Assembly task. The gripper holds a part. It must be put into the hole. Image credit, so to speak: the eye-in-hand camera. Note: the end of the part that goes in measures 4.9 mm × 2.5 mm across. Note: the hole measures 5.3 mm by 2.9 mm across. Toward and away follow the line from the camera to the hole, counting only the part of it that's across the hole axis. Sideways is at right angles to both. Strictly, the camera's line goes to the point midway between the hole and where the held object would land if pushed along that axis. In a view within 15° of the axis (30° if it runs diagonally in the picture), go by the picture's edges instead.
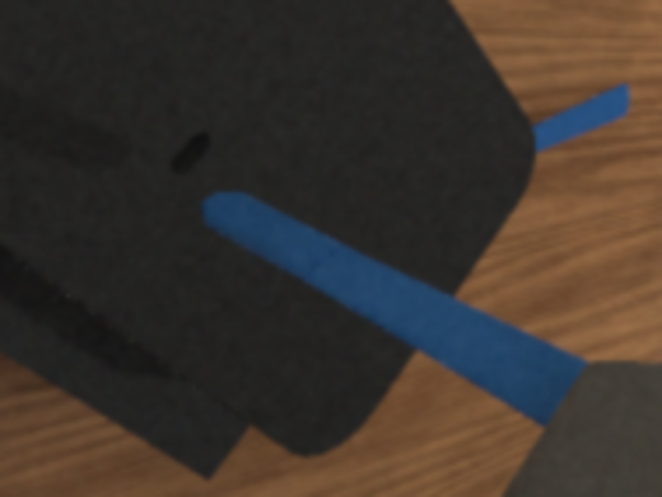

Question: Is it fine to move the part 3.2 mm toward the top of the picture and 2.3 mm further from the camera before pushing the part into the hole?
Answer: No. Roll the part 25 degrees anticlockwise, as seen from its rear end. Then make that move, and slide it straight in.
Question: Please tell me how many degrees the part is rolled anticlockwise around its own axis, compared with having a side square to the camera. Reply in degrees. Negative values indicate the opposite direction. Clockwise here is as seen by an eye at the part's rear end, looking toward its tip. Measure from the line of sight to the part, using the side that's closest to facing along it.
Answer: -35
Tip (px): [211, 201]
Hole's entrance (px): [191, 154]
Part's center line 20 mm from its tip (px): [340, 271]
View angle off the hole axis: 41 degrees
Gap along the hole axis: 9.3 mm
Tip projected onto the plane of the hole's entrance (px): [158, 172]
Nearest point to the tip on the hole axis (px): [243, 182]
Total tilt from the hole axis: 1 degree
